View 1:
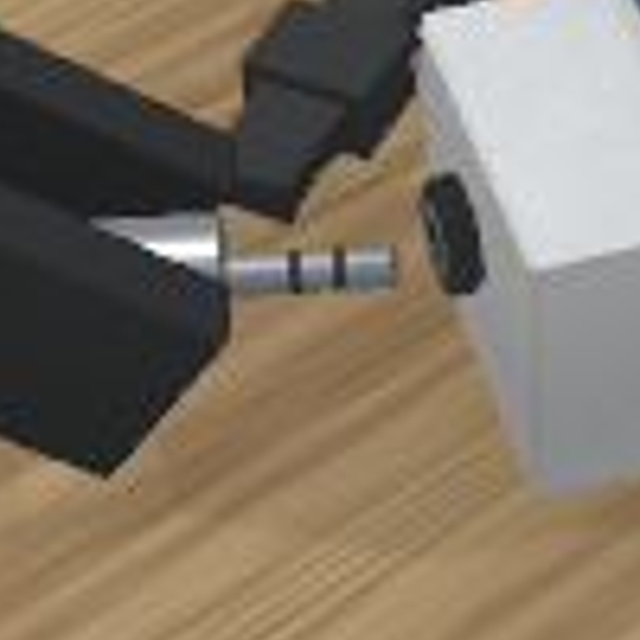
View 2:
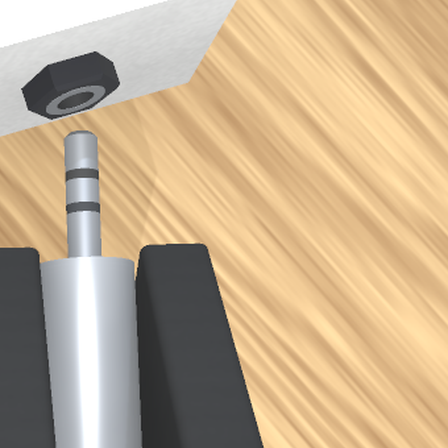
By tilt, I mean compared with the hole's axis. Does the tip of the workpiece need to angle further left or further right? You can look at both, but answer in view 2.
Further left
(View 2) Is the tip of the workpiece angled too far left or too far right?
Too far right
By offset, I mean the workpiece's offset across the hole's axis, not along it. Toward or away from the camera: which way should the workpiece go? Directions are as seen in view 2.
Toward the camera
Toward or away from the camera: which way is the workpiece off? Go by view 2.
Away from the camera
